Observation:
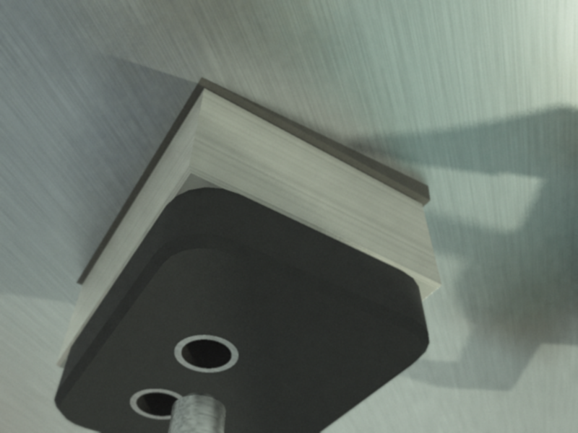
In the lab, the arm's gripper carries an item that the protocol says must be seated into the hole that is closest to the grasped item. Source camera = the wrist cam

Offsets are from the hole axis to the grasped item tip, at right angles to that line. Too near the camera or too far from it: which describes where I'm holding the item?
Too near the camera.
